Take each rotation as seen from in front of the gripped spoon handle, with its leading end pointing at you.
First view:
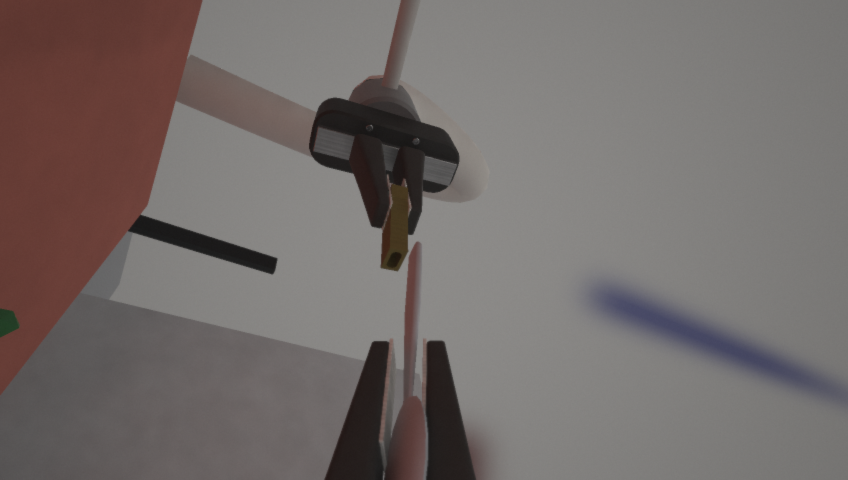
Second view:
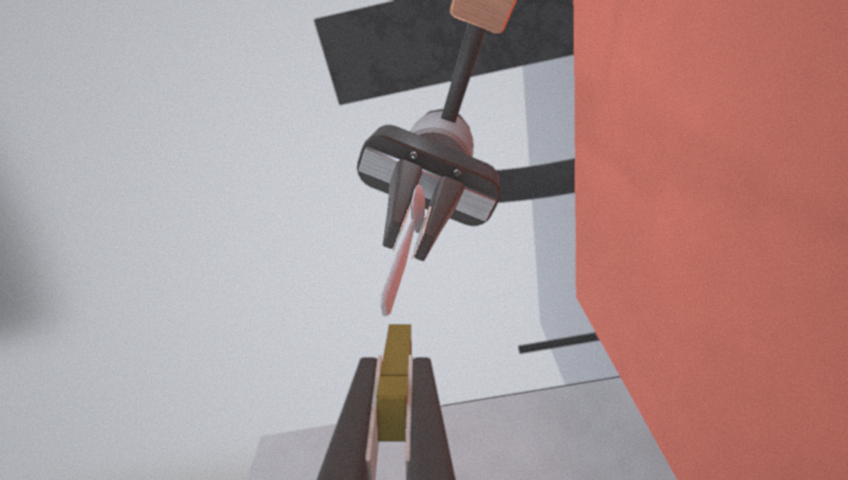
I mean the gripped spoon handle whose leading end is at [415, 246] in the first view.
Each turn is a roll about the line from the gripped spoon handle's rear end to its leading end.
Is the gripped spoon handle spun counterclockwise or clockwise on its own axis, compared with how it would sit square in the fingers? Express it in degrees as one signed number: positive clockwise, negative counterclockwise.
-26
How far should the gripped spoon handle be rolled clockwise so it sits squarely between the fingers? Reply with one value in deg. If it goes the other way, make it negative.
26
